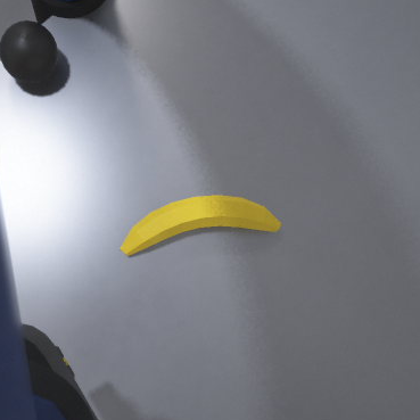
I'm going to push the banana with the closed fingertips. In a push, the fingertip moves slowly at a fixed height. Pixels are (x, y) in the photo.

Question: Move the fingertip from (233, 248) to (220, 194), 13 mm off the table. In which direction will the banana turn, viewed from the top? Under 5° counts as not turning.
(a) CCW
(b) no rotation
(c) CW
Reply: a
